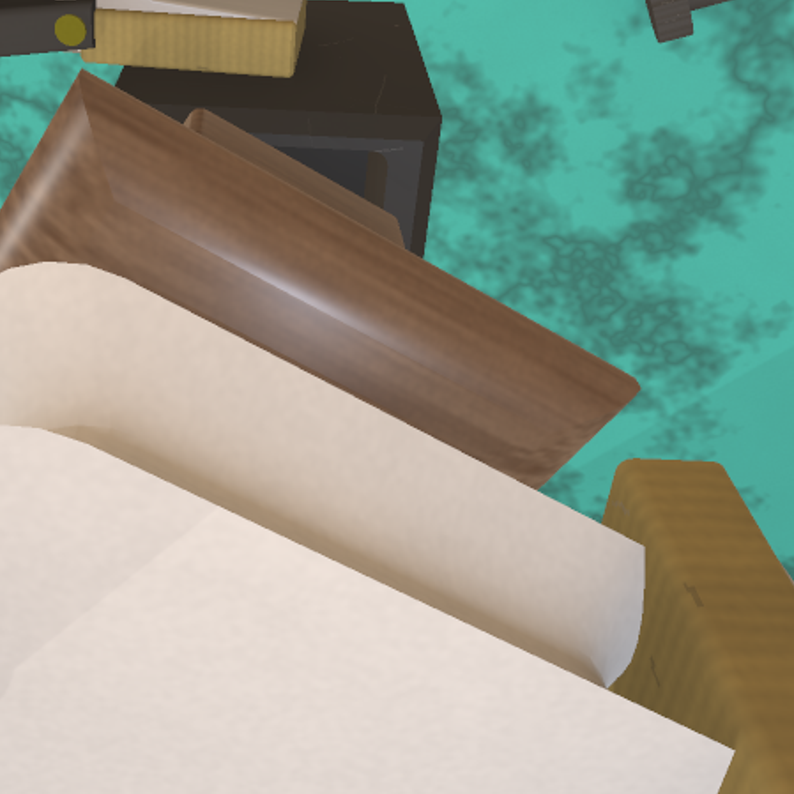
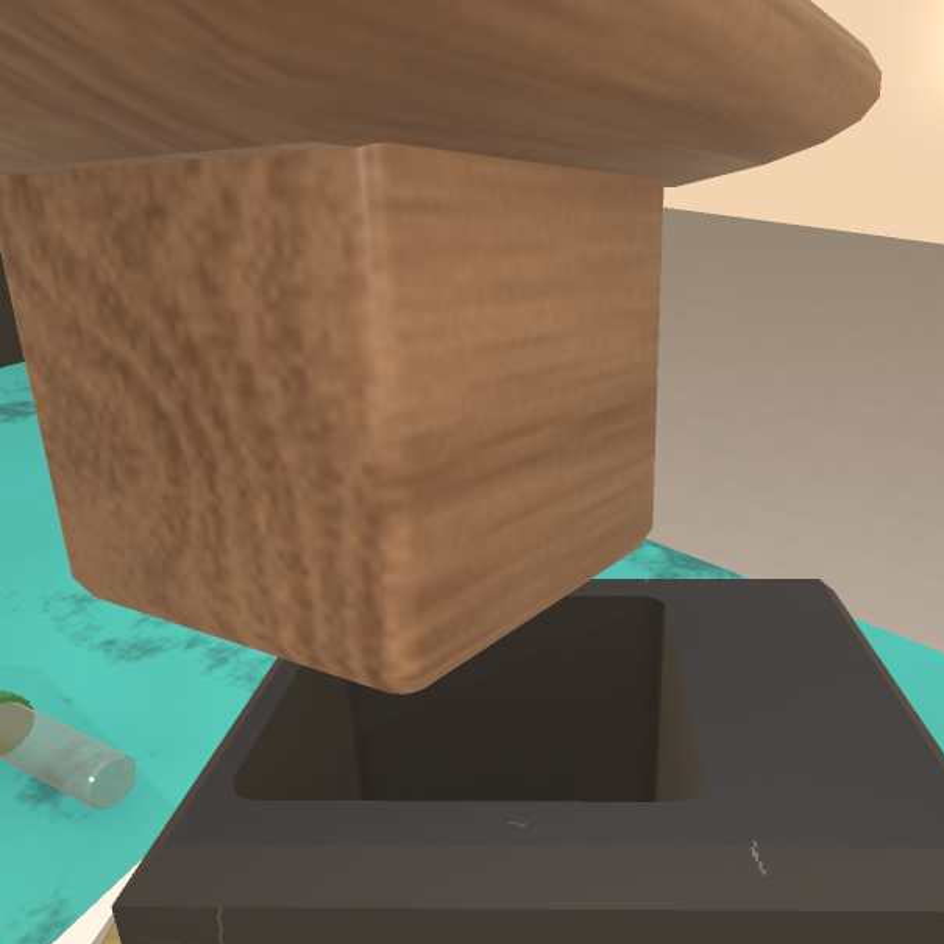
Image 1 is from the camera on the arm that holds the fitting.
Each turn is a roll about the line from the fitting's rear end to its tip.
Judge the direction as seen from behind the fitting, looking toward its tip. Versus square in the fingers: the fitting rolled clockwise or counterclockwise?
Clockwise
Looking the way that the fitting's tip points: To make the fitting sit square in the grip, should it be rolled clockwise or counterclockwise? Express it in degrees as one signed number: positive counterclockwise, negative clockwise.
30
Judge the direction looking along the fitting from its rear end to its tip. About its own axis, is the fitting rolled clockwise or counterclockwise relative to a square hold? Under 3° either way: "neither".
Clockwise
